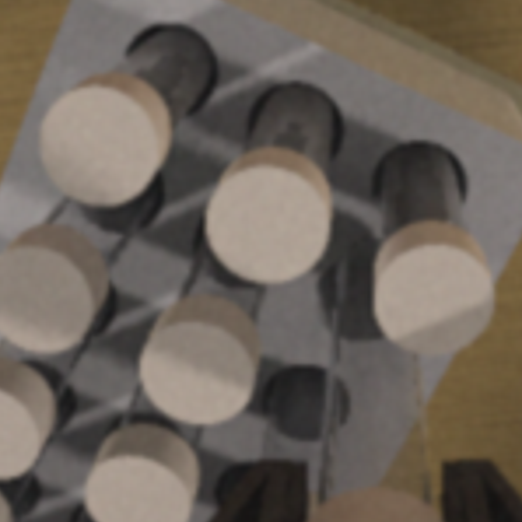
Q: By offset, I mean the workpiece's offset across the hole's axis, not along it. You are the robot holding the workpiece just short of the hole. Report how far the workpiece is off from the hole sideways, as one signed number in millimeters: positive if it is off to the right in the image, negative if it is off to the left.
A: +2.0 mm

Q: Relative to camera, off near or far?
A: Near

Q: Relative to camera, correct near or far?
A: Far
